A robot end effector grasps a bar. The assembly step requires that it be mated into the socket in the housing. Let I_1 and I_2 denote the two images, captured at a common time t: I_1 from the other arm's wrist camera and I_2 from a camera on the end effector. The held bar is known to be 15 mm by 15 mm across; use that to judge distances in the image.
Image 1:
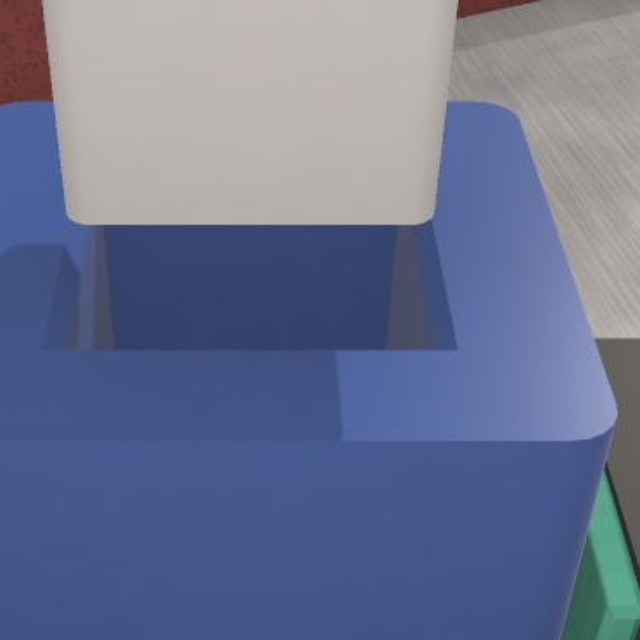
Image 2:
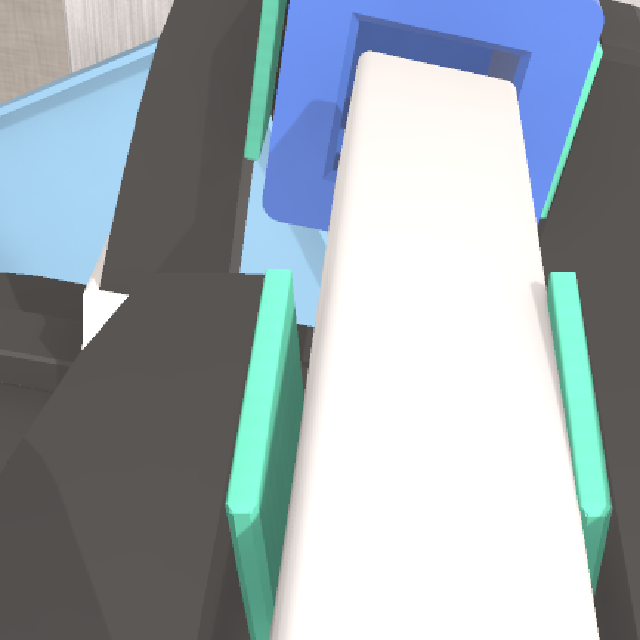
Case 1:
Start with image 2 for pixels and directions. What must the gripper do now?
It's lined up and straight, so guide it straight in.
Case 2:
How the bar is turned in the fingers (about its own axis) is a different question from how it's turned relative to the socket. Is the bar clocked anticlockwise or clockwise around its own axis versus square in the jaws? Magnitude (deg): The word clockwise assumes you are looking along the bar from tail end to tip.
Clockwise, 12 degrees
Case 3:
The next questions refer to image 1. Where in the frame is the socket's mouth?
(250, 240)
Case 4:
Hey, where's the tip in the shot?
(250, 136)
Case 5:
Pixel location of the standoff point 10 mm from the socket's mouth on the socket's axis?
(250, 31)
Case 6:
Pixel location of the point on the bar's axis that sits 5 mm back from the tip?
(250, 24)
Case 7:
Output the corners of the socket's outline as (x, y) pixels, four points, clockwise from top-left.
(97, 159), (403, 159), (436, 338), (64, 338)
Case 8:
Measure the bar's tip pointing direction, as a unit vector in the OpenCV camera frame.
[0.00, 0.73, 0.69]
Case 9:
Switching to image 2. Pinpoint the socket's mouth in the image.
(422, 118)
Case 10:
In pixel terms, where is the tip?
(422, 140)
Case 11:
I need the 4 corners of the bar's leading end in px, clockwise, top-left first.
(360, 48), (519, 83), (478, 223), (333, 194)
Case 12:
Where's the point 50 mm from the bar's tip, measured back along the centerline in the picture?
(418, 499)
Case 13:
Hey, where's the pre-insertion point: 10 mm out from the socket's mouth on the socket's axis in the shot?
(422, 163)
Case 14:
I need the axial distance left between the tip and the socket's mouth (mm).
5.3 mm
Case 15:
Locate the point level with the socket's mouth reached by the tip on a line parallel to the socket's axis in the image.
(422, 118)
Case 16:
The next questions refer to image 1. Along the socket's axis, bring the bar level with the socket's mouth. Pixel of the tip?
(250, 240)
